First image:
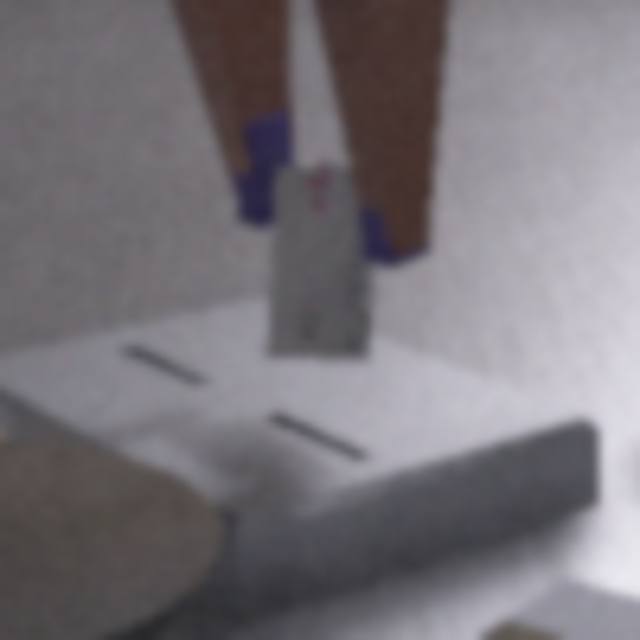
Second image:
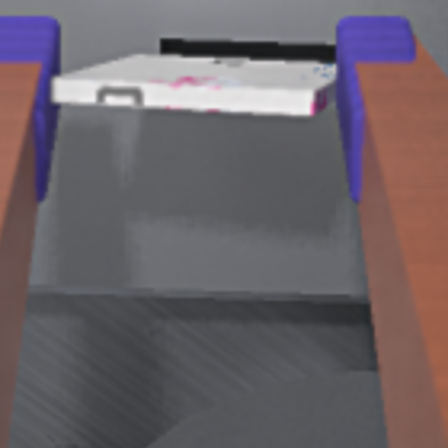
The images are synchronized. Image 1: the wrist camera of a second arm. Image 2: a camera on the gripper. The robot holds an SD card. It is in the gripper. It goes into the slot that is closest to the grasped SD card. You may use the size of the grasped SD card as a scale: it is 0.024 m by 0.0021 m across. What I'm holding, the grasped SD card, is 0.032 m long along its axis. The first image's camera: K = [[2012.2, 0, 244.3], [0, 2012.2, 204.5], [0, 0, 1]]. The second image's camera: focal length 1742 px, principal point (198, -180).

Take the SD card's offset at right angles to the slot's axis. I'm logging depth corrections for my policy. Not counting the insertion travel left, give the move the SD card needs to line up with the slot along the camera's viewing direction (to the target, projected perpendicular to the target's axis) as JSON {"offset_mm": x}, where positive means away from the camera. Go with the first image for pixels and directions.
{"offset_mm": -4.4}
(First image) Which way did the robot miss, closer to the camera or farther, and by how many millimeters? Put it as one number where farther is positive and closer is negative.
+4.4 mm
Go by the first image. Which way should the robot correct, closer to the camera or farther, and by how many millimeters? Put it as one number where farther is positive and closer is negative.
-4.4 mm
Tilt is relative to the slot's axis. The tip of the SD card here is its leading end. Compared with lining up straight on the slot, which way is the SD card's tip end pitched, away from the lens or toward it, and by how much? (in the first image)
Toward the lens, 19°
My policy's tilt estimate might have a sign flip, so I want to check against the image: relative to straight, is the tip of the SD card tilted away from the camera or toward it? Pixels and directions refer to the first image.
The tip is tilted toward the camera.
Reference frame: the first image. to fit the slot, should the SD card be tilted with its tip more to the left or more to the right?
right
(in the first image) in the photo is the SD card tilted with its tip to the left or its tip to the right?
left
